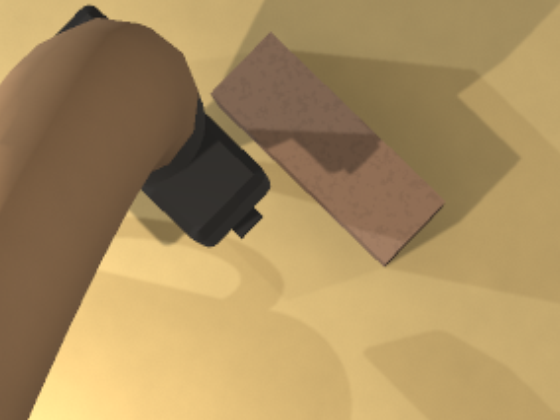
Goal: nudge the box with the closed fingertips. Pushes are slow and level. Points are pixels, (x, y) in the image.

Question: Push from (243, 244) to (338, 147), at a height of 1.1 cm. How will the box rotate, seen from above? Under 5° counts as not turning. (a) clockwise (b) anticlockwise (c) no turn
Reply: c
